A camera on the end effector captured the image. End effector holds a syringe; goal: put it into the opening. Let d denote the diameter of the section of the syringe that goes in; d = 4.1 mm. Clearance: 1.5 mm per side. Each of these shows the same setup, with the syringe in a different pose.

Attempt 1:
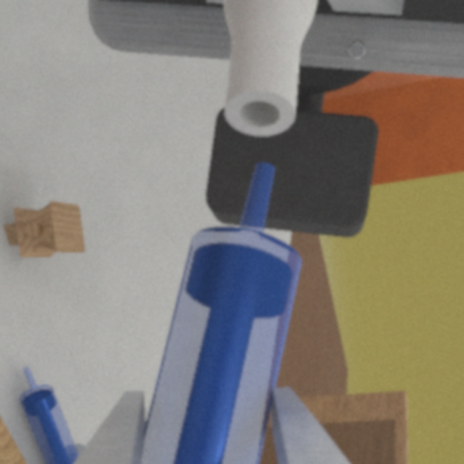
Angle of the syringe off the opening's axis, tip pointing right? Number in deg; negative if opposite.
7

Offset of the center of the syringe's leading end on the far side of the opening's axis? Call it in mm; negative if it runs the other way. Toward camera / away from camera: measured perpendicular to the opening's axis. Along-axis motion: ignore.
-1
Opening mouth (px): (259, 114)
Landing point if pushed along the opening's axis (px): (269, 113)

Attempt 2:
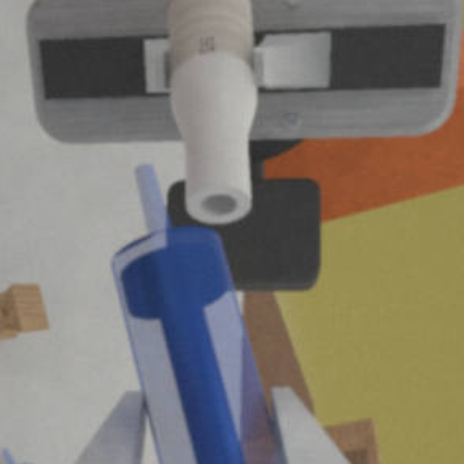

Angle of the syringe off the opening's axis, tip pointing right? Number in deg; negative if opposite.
-13

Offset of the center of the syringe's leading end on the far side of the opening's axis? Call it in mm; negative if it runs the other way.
-15
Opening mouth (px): (218, 205)
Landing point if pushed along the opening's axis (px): (143, 155)

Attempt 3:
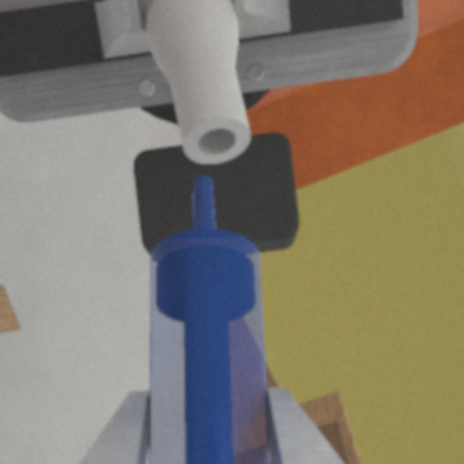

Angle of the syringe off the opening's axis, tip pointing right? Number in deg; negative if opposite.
9

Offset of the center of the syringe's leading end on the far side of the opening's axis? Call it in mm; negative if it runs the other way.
0
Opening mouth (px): (216, 142)
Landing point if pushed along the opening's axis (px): (196, 148)

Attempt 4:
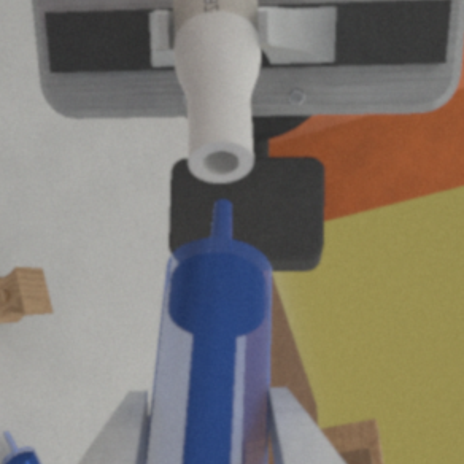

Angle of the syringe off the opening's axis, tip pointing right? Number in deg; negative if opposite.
4

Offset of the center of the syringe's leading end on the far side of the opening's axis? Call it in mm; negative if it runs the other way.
0
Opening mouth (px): (220, 163)
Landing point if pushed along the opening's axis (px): (221, 163)

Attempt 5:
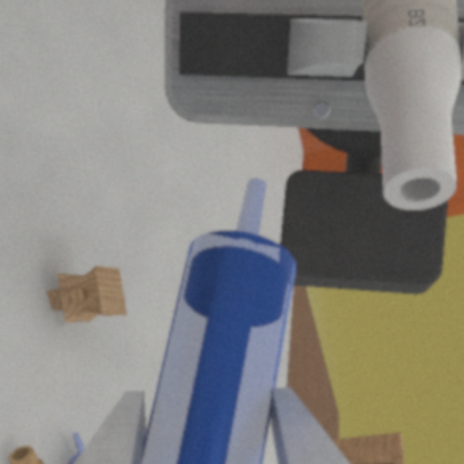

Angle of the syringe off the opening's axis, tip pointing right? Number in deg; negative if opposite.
8

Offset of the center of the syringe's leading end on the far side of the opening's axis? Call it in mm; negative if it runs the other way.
-5
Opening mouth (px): (419, 189)
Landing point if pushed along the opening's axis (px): (256, 182)

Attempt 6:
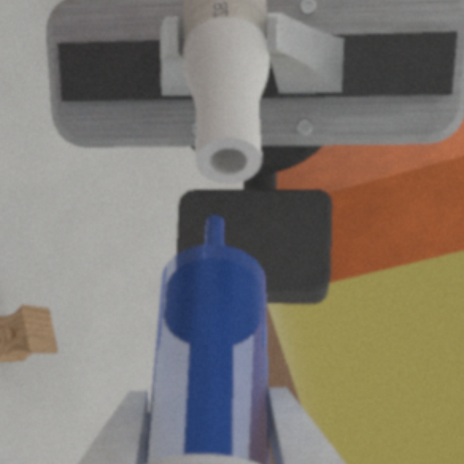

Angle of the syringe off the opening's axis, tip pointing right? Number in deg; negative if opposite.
2

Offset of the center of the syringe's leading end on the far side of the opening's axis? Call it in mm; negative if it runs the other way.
6
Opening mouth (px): (228, 161)
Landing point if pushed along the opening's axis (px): (214, 183)

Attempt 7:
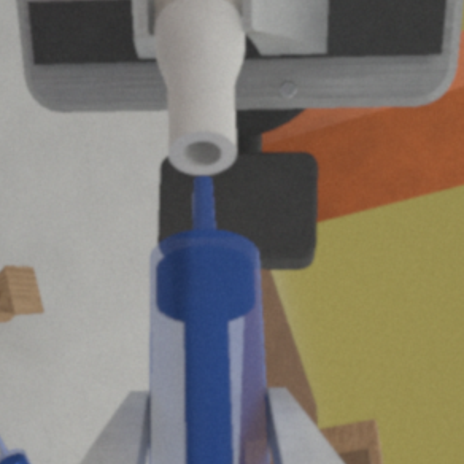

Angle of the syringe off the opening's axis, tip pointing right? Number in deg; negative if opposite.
0

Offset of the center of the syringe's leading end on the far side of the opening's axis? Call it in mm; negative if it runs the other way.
0
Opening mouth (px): (202, 154)
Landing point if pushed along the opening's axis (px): (202, 154)

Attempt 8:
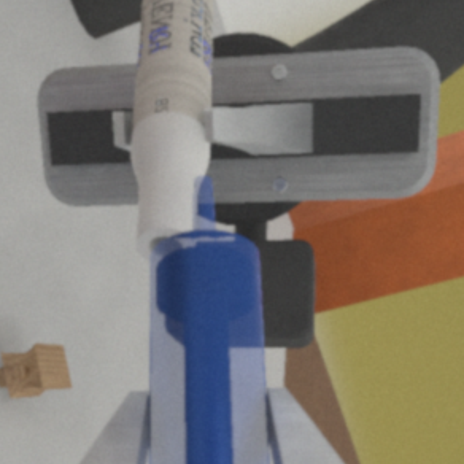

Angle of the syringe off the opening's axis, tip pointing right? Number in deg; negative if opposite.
-2

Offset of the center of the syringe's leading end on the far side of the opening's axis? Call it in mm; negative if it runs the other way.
-23
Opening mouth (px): (165, 247)
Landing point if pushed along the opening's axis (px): (203, 171)
